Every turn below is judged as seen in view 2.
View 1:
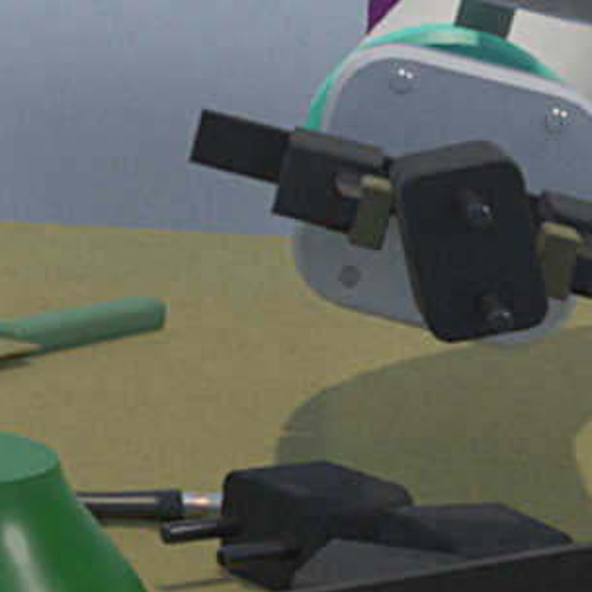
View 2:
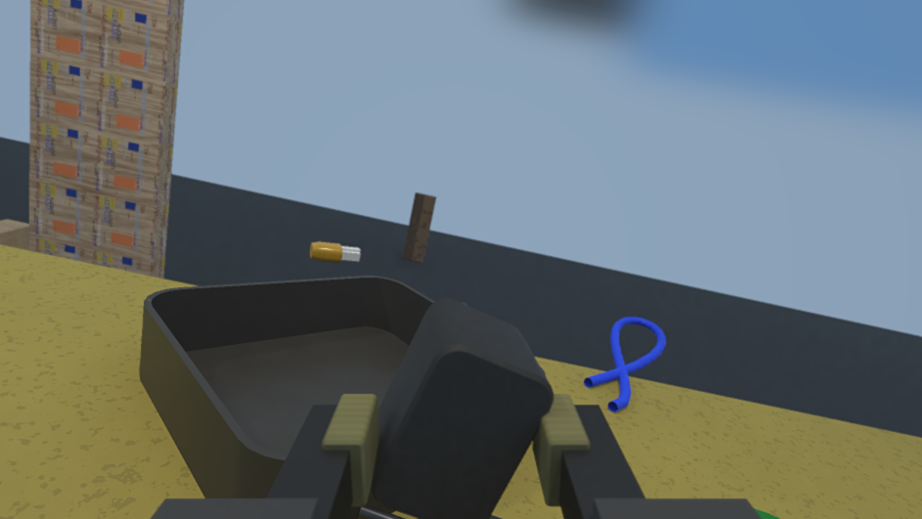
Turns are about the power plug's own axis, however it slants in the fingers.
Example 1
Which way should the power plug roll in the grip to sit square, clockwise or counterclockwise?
counterclockwise
